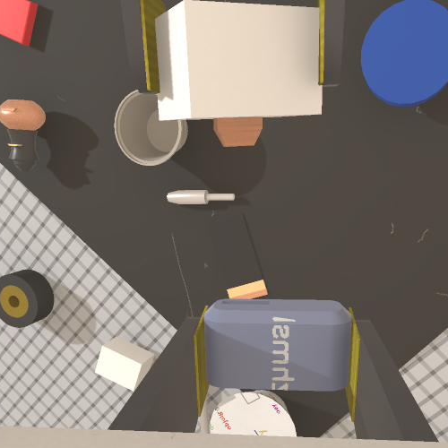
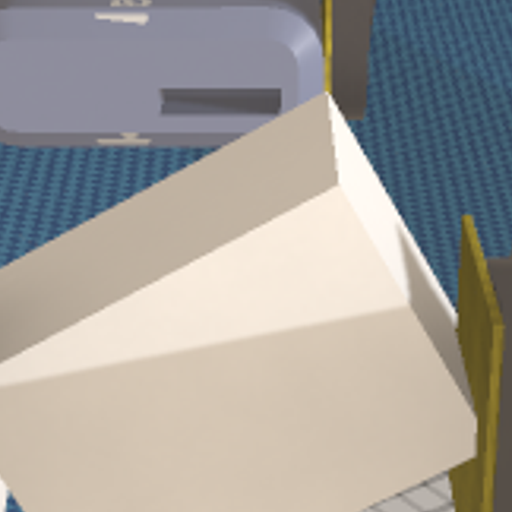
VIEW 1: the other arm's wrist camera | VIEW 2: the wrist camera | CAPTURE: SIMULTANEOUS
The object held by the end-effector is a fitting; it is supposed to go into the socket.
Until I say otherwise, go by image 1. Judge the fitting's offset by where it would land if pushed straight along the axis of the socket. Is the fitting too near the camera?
No
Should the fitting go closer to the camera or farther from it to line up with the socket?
Closer
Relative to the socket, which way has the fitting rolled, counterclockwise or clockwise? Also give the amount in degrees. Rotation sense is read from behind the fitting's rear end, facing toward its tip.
29.8° counterclockwise
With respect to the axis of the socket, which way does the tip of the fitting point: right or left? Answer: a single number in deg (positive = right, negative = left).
1.1
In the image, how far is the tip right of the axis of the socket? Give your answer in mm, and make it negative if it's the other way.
-1.2
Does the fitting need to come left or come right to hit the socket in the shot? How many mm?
Right, 1.2 mm
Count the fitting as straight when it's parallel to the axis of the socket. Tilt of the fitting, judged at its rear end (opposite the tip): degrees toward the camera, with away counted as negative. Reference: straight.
1.5°
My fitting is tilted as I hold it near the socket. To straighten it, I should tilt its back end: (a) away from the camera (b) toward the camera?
a
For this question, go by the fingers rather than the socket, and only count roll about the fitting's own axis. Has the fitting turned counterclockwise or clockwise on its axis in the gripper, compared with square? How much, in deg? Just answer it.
29.8° counterclockwise
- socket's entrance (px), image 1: [245, 302]
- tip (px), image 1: [238, 146]
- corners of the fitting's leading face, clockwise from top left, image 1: [223, 146], [251, 145], [254, 145], [226, 146]
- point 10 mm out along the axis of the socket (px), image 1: [245, 263]
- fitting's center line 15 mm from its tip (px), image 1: [236, 74]
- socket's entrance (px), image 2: [219, 102]
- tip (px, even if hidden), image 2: [221, 271]
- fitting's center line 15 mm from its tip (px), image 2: [218, 348]
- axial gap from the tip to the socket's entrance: 37.0 mm
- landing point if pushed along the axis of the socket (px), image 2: [233, 118]
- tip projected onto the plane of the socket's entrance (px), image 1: [240, 300]
